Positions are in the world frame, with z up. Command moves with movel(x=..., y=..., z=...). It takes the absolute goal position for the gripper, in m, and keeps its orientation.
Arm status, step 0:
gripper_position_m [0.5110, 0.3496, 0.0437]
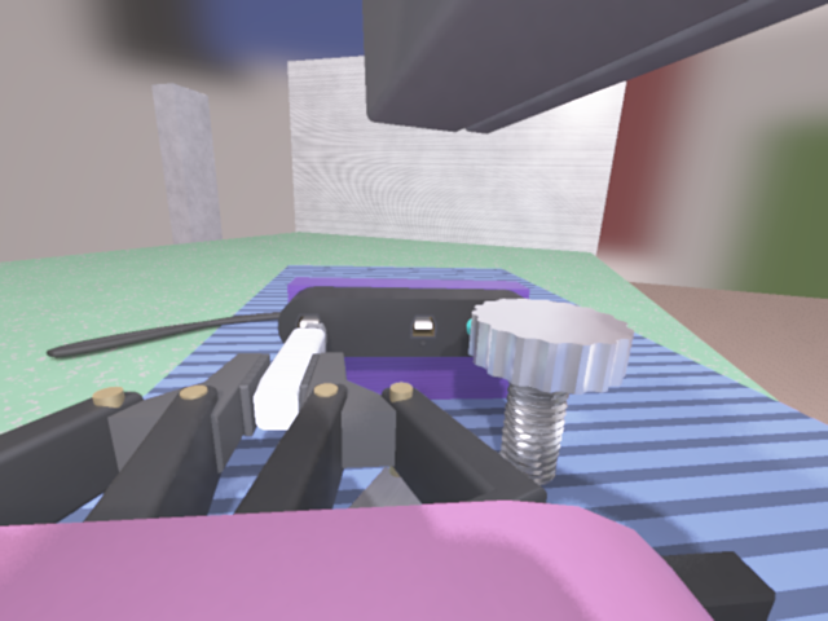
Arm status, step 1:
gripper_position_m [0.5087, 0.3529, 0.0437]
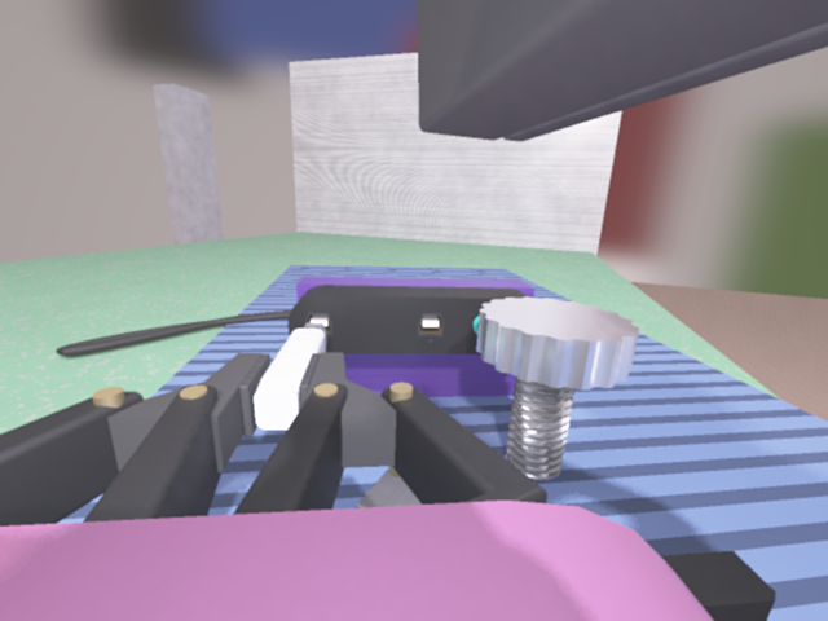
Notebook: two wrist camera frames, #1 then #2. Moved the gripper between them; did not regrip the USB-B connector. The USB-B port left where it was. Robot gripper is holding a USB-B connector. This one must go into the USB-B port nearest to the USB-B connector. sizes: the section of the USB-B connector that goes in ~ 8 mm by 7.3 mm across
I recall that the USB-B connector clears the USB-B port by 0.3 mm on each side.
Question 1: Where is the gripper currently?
[0.5087, 0.3529, 0.0437]

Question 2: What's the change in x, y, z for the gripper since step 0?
[-0.0023, 0.0033, 0.0000]

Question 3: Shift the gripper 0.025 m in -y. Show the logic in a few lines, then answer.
Now at [0.5087, 0.3529, 0.0437]
Move by [0.0000, -0.0250, 0.0000]
x: 0.5087 + 0.0000 = 0.5087
y: 0.3529 - 0.0250 = 0.3279
z: 0.0437 + 0.0000 = 0.0437
Answer: movel(x=0.5087, y=0.3279, z=0.0437)
